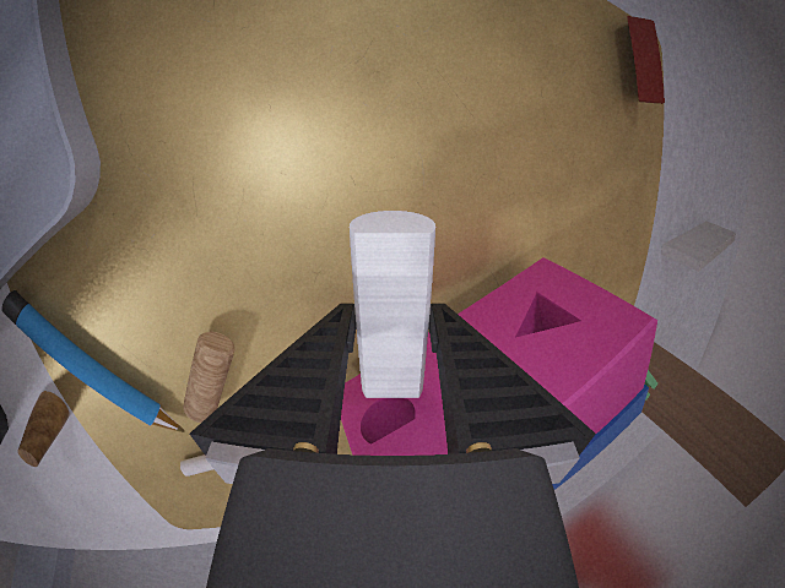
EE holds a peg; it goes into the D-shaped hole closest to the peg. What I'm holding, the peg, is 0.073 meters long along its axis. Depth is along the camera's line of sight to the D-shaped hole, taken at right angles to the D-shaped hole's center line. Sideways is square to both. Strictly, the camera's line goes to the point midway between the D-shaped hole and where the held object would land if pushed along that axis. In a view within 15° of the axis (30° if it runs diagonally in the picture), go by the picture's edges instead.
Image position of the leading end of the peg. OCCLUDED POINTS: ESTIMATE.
(392, 384)
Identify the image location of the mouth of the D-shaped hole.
(387, 419)
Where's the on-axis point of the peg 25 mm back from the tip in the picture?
(392, 341)
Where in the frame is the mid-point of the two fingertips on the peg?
(392, 308)
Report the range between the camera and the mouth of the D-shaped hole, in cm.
15.2 cm
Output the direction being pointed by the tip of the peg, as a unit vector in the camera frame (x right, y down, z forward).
[0.00, 0.84, 0.54]
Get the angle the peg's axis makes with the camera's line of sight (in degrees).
41
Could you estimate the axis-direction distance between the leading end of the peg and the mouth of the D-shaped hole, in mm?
12
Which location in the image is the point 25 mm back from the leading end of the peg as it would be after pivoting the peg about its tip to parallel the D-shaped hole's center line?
(366, 347)
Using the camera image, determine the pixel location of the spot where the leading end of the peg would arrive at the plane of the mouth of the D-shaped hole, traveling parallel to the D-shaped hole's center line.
(402, 399)
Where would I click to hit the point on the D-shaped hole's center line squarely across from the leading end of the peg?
(375, 405)
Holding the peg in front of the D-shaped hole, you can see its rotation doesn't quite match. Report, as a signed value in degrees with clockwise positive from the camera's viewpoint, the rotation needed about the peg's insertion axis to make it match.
-21 degrees
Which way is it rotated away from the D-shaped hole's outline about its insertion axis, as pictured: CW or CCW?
CW
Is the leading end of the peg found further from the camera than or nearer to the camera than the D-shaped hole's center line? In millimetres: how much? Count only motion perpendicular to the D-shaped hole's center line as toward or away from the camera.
5 mm further
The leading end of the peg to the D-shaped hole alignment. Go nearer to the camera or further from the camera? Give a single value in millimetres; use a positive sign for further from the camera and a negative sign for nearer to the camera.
-5
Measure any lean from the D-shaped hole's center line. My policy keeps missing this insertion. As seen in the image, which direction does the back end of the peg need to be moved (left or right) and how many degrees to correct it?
Left, 21 degrees
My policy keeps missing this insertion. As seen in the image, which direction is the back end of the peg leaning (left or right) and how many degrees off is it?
Right, 21 degrees
